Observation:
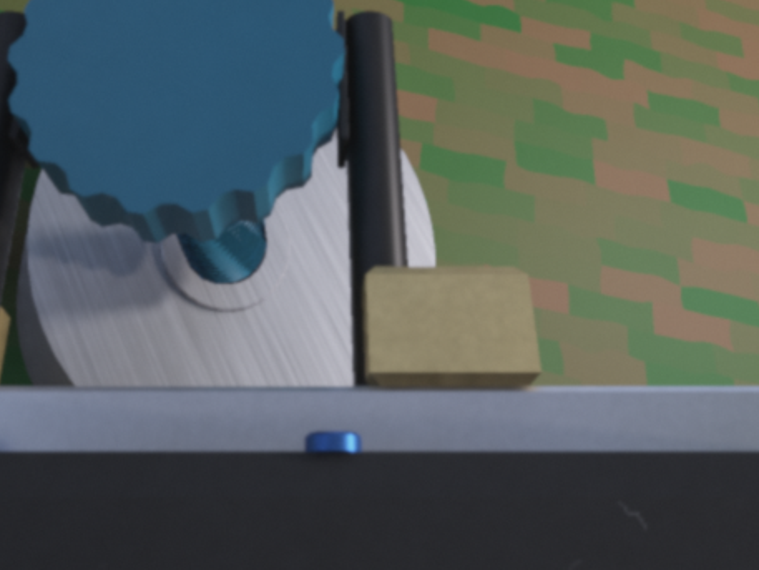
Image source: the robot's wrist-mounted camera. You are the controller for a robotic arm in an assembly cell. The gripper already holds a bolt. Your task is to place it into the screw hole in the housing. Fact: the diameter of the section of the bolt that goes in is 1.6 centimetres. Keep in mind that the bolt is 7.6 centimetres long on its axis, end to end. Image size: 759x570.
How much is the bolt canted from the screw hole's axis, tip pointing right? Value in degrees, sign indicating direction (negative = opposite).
18
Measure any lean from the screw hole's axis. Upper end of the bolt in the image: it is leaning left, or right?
left
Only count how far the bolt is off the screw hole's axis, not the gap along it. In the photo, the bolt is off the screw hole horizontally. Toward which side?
The left side
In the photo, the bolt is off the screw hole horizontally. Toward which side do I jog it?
The right side
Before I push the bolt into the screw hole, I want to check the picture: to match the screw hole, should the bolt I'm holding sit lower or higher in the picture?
higher
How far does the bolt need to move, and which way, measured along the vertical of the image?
2.8 mm toward the top
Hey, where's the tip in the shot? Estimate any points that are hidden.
(225, 242)
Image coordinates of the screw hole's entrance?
(227, 240)
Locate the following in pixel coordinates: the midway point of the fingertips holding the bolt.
(193, 29)
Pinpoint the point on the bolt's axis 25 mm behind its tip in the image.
(214, 198)
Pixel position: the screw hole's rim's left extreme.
(185, 237)
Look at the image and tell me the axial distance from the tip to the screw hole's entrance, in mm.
8.4
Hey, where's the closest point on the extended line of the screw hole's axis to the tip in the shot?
(237, 228)
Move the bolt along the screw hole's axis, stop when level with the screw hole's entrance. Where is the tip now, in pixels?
(215, 254)
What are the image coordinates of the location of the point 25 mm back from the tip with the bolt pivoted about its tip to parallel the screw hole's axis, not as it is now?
(260, 200)
